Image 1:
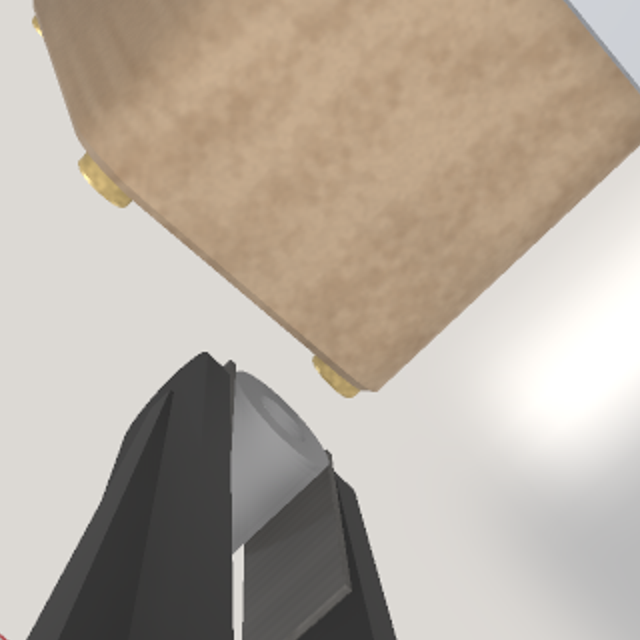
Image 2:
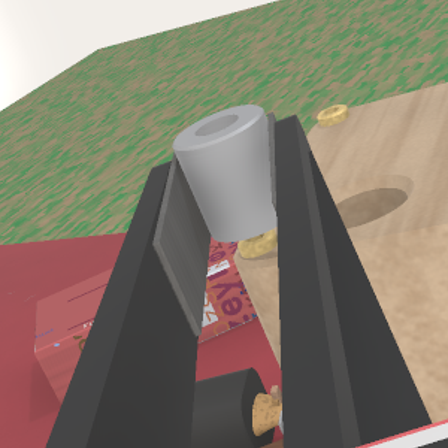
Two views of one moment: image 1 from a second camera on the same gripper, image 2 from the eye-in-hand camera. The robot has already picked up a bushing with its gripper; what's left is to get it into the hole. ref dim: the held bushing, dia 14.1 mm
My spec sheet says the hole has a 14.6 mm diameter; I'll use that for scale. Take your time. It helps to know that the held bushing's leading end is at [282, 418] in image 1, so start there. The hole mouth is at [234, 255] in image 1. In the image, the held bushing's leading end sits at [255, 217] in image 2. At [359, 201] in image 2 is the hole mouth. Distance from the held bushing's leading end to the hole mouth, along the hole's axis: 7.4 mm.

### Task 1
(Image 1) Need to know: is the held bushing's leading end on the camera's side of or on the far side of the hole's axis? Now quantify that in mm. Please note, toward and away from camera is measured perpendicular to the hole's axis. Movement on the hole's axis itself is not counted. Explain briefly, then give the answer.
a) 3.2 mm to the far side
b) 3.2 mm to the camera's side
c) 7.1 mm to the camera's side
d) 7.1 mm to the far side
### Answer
Image 1: leading end at [282, 418], hole at [234, 255]
Image 2: leading end at [255, 217], hole at [359, 201]
Let g be the gap along the axis, d the offset away from image 1's camera, and s the offset downward in image 1
s ≈ 16.4 mm
In image 1 it looks 8.6 mm out along the axis: 0.99 g - 0.16 d + 0.01 s = 8.6
In image 2 it looks 3.1 mm out along the axis: 0.92 g + 0.38 d - 0.06 s = 3.1
Solving: g = 7.4 mm, d = -7.1 mm
Final answer: c
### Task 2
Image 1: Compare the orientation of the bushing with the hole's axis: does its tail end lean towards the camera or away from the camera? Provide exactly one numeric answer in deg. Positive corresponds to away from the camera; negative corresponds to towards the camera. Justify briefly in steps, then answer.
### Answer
Leading end at [282, 418]
10 mm back along its center line: [218, 479]
If it were straight, that would be at [218, 479]
The difference has a component of 0.0 px away from the camera
At about 2.59 px/mm, that's 0.0 / 2.59 = 0.0 mm
Its tail end leans asin(0.0 / 10) = 0° that way
Final answer: 0
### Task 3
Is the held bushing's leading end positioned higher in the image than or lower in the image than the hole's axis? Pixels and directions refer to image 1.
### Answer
Lower
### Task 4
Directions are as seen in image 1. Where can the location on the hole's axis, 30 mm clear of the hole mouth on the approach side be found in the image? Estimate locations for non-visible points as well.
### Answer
[55, 436]
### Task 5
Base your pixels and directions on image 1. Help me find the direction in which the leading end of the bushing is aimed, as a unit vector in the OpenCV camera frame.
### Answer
[0.69, -0.67, -0.27]
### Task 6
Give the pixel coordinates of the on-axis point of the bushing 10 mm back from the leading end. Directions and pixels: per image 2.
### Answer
[230, 158]
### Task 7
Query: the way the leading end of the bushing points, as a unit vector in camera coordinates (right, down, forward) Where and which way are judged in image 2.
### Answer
[0.37, 0.87, 0.31]
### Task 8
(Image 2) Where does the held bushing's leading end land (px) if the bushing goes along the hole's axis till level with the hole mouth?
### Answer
[273, 259]
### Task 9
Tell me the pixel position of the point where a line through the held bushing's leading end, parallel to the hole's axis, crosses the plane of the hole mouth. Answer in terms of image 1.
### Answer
[332, 371]
